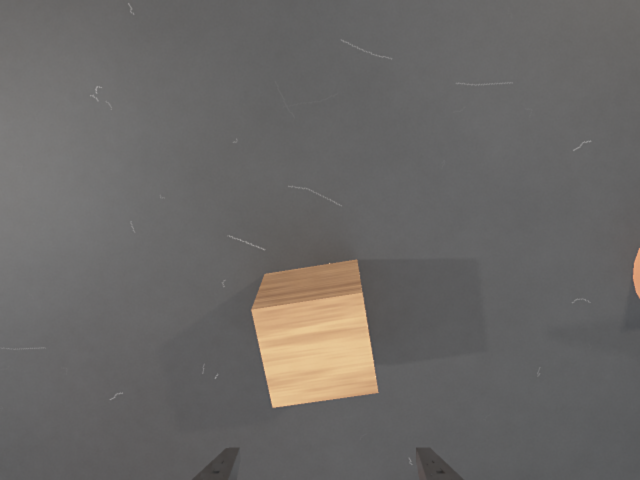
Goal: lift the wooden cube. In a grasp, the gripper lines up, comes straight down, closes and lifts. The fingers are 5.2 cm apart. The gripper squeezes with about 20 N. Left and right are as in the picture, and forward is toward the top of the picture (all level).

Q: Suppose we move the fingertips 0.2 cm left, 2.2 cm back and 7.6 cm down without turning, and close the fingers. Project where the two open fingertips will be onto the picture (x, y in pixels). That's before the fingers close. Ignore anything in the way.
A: (264, 386) and (382, 385)

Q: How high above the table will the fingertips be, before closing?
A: 2.2 cm

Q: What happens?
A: It slips out as the fingers close.
